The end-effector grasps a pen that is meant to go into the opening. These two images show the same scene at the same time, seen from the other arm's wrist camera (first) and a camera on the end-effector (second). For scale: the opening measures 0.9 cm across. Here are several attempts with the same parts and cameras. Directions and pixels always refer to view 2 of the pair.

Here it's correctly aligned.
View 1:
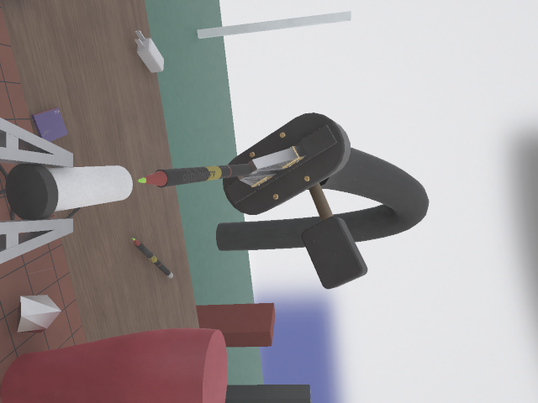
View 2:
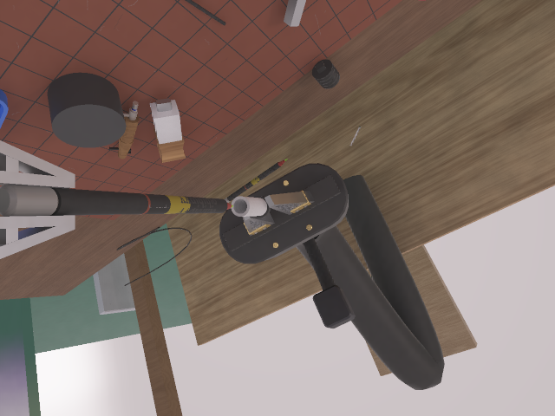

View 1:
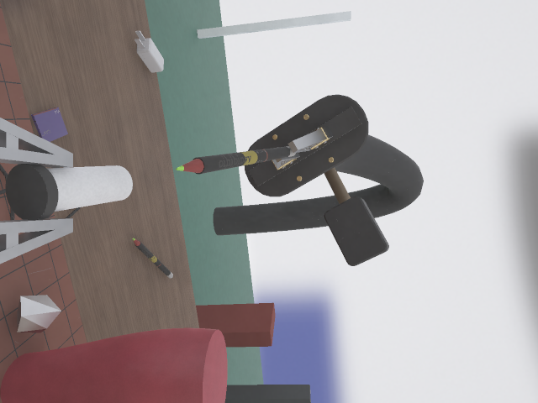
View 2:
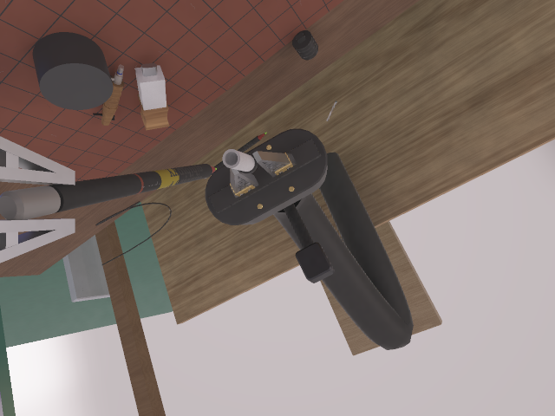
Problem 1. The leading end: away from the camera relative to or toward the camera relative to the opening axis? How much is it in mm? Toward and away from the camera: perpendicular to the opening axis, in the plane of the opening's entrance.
toward, 2.7 mm
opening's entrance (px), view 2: x=231, y=158

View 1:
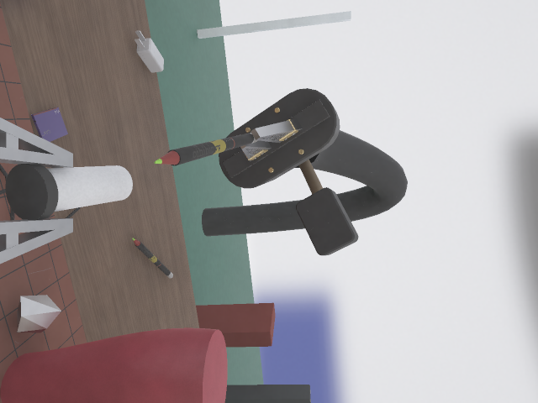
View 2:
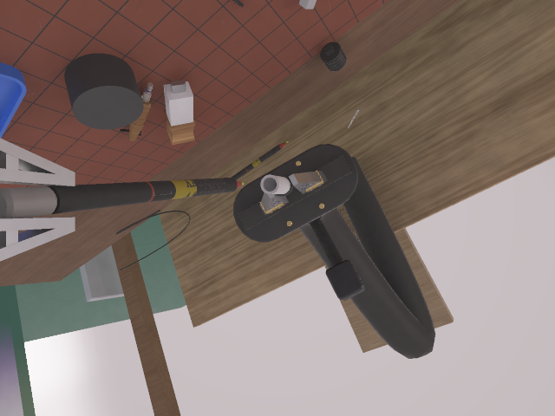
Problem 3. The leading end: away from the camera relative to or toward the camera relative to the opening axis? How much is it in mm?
away, 7.8 mm
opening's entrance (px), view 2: x=269, y=184
